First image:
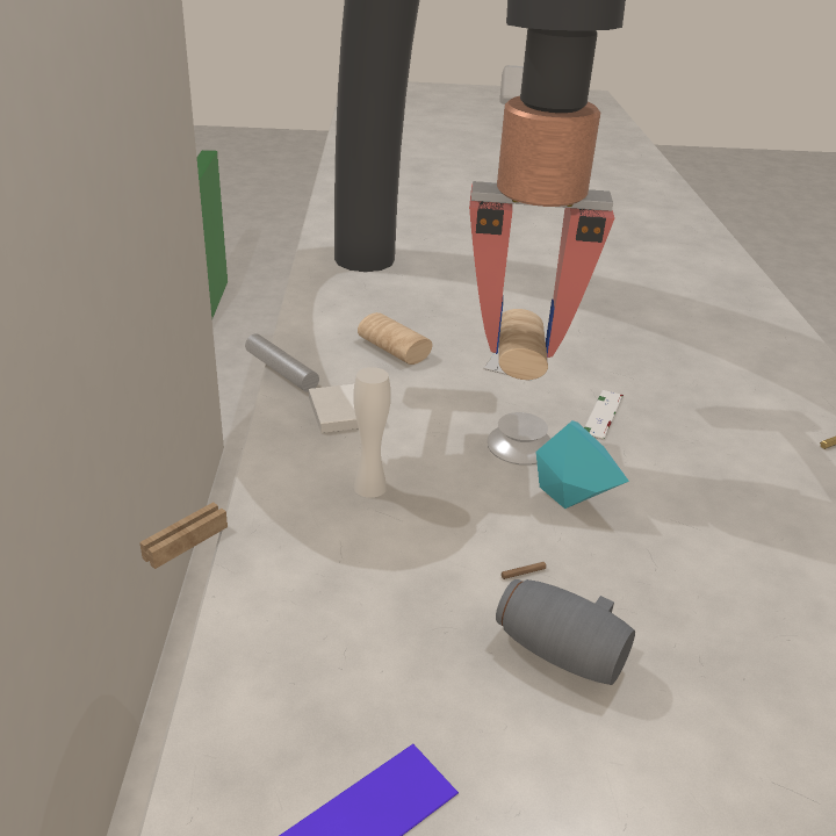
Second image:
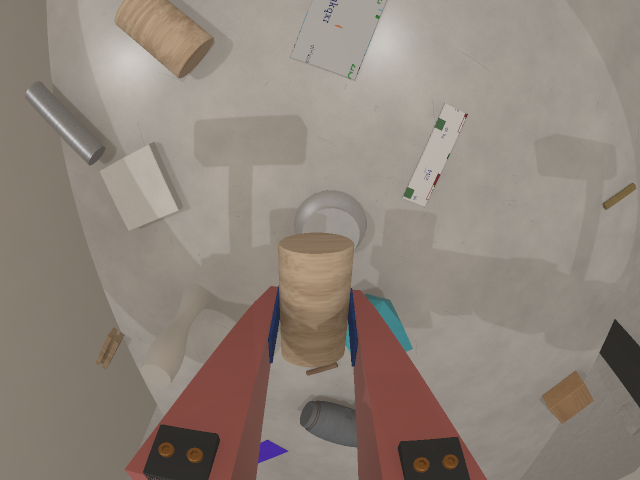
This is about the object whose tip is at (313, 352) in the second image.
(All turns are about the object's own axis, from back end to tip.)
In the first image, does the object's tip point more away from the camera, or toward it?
Toward
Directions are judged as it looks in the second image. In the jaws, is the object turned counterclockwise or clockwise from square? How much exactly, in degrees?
Counterclockwise, 9°
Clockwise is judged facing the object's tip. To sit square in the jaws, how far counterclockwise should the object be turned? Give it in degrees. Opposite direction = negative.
9
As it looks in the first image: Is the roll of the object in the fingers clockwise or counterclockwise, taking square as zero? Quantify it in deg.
Clockwise, 9°
